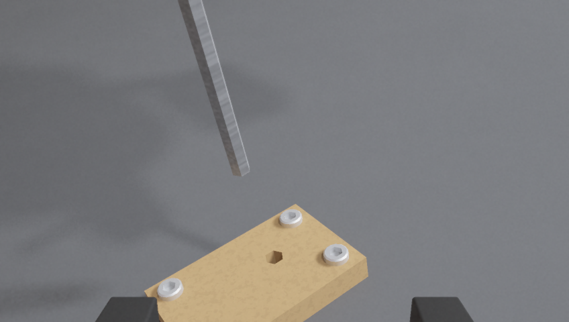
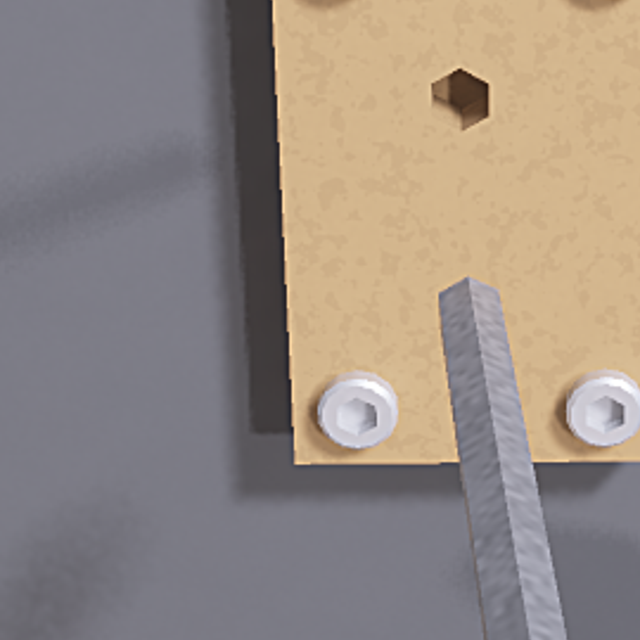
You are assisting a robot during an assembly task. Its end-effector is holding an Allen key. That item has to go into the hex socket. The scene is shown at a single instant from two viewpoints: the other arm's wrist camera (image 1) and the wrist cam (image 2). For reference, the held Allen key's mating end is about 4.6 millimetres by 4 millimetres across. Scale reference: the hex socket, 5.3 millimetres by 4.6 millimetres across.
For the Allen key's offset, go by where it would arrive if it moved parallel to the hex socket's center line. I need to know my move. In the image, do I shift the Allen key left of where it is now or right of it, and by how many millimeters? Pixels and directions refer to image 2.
Left of it, 1.1 mm
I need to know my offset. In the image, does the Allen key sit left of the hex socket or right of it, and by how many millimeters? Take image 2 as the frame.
Right of it, 1.1 mm
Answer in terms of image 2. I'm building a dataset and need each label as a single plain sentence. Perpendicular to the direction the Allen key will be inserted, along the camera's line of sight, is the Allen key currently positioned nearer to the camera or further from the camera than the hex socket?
It is positioned further from the camera.
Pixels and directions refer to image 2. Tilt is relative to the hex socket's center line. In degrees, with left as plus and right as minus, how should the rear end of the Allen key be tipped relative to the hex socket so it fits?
+5°
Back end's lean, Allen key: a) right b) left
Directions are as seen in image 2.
a
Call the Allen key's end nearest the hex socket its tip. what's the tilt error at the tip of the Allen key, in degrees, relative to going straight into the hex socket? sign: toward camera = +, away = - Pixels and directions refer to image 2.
+4°
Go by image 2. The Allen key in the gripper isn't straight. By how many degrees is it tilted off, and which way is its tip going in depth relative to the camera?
4°, tip toward the camera
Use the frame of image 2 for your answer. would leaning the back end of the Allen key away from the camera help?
no
